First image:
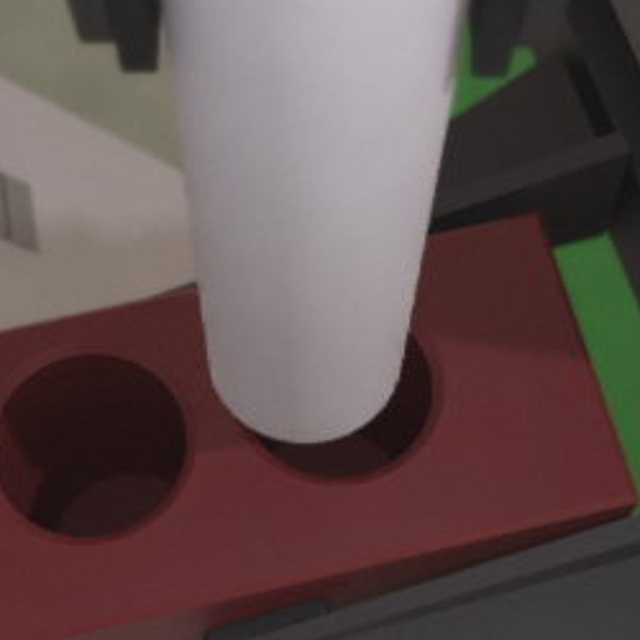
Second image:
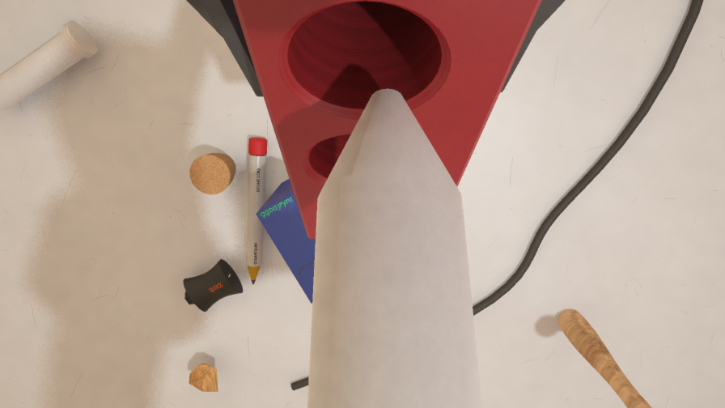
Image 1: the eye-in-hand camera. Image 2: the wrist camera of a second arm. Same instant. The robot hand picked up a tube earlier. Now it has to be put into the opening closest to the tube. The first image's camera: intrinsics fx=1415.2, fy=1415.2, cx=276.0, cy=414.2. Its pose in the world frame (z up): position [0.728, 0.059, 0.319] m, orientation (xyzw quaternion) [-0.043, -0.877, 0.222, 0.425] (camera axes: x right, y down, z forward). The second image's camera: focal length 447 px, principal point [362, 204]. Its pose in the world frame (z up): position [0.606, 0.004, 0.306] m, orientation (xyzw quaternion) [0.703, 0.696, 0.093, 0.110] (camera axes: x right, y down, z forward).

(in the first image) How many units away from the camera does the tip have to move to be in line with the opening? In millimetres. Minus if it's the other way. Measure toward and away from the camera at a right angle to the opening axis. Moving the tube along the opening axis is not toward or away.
+4.4
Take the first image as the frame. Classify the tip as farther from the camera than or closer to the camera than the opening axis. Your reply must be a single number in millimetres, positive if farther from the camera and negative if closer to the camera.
-4.4
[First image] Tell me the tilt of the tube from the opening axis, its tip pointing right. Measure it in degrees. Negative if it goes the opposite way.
-0.4
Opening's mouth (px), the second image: [364, 70]
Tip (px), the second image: [386, 99]
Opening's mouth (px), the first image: [336, 382]
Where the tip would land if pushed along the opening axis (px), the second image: [386, 91]
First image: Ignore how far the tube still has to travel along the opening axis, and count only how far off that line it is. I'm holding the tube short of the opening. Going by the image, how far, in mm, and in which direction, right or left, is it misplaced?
3.5 mm, left
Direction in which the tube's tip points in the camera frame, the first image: [0.01, 0.36, 0.93]
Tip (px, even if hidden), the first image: [303, 414]
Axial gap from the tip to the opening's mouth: 1.4 mm
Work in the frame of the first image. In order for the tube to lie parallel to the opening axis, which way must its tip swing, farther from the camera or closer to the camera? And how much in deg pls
0.0°
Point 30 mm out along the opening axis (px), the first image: [344, 254]
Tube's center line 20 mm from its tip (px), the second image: [389, 226]
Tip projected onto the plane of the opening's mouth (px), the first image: [303, 419]
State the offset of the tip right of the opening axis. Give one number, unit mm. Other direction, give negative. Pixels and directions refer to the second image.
+3.1
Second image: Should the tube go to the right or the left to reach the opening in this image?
The left
